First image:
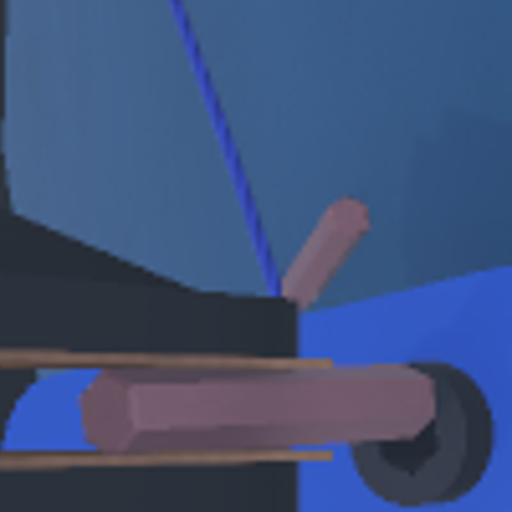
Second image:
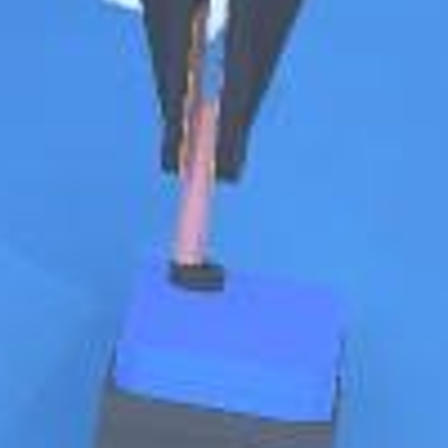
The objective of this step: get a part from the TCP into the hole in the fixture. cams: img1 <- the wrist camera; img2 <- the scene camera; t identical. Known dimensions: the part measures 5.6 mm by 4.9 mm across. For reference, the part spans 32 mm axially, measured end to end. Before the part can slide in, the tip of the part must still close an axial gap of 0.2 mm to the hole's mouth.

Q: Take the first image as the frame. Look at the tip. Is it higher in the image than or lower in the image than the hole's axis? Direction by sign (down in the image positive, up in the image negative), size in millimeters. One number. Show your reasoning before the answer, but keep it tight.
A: Tip at (410, 401), hole at (406, 434)
Gap along the axis ≈ 0.2 mm
Pushed straight in, it lands at (411, 400)
Its miss has a component of 33.3 px up in the image
Scale that way ≈ 13.22 px/mm
Offset = 33.3 / 13.22 = 2.5 mm
=> -2.5
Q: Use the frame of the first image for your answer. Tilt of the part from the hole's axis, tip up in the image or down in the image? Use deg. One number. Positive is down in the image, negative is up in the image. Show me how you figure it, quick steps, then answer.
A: Tip at (410, 401)
30 mm back along its center line: (131, 412)
If it were straight, that would be at (132, 412)
The difference has a component of 0.3 px down in the image
At about 16.18 px/mm, that's 0.3 / 16.18 = 0.0 mm
Its tail end leans asin(0.0 / 30) = 0° that way
=> 0
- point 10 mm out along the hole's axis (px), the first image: (325, 439)
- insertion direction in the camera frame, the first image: [0.60, -0.03, 0.80]
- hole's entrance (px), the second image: (198, 266)
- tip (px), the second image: (186, 262)
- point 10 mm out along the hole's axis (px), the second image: (206, 216)
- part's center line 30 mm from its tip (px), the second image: (209, 113)
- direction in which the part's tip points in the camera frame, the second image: [-0.11, 0.96, 0.25]
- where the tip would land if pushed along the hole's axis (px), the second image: (186, 263)
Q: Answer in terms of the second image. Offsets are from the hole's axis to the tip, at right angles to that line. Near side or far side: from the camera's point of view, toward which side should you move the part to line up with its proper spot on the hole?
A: Near side
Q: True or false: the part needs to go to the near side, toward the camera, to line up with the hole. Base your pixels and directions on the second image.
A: True
